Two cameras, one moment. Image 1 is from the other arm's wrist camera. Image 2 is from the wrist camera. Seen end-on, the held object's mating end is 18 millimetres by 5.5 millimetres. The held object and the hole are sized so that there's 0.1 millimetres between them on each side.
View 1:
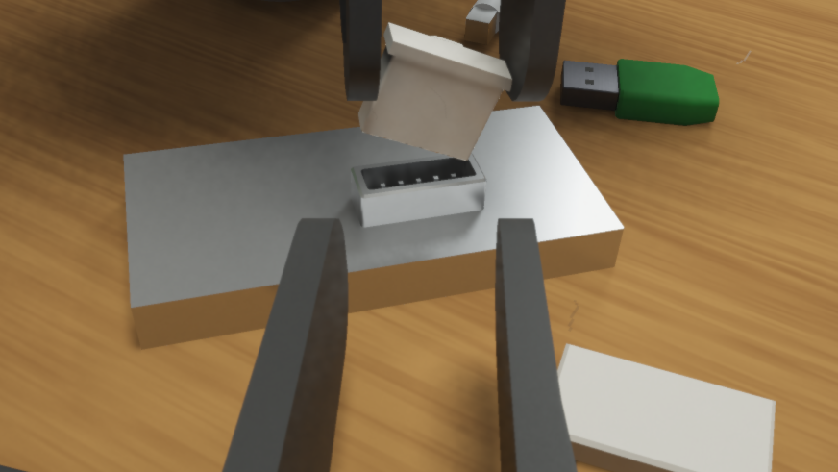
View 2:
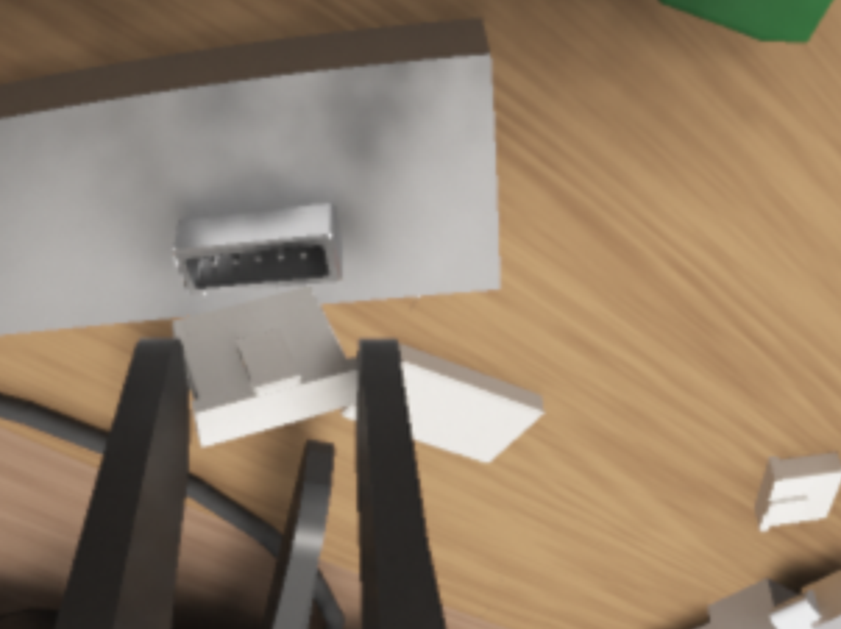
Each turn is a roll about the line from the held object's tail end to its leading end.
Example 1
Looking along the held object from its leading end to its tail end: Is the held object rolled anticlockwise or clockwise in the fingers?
Clockwise
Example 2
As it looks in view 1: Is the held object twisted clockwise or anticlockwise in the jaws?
Anticlockwise
